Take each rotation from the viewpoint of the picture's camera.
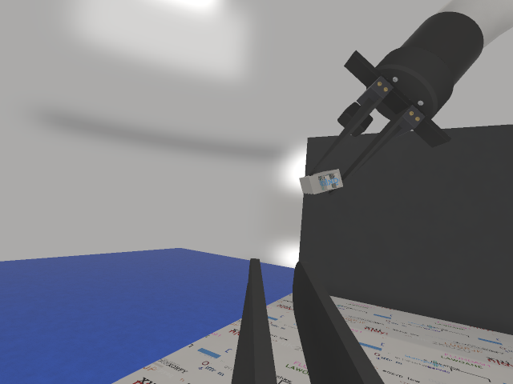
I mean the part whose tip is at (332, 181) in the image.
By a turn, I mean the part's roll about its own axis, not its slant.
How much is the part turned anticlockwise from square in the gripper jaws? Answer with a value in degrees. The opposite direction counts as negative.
-32
